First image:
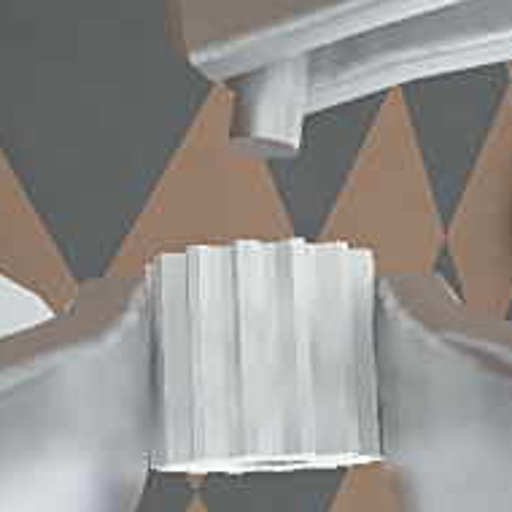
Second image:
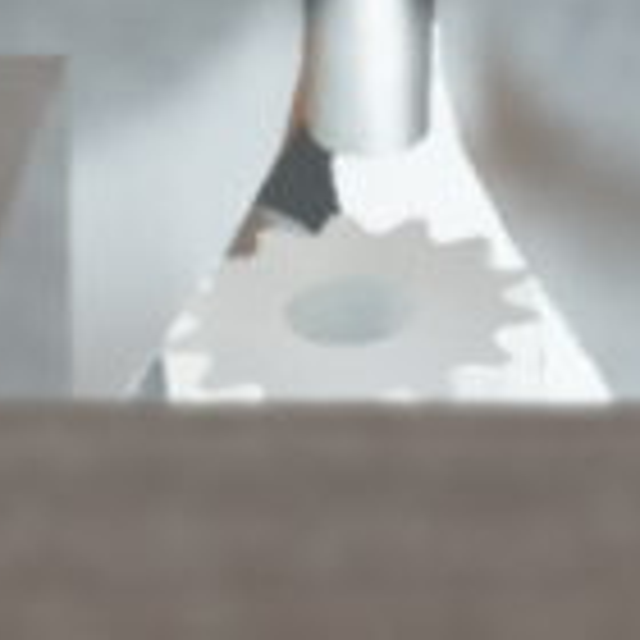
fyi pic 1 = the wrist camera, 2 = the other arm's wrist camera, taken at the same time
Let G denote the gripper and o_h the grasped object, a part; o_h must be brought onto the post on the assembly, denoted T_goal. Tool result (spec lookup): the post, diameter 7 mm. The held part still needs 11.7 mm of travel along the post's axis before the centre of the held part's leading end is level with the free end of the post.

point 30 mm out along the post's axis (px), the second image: x=369, y=532
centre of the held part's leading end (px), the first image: x=260, y=262
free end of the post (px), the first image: x=263, y=147
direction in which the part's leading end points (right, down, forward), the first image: [-0.05, -0.97, 0.24]
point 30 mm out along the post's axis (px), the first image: x=224, y=456
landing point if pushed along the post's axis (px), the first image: x=274, y=144
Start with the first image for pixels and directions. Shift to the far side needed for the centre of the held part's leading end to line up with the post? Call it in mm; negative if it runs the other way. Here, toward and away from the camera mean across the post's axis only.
1.8
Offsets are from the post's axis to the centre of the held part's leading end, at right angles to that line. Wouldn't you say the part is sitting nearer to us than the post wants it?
Yes
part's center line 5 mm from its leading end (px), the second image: x=356, y=387
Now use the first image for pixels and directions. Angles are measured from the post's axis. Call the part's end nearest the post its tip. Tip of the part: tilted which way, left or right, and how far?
9.4° to the left
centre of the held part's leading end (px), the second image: x=350, y=309
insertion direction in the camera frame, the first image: [0.12, -0.96, 0.24]
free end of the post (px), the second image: x=369, y=120
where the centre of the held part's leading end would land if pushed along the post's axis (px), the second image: x=349, y=139
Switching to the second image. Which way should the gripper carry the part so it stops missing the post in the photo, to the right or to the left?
It should carry it to the right.
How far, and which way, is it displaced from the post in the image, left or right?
1.1 mm left
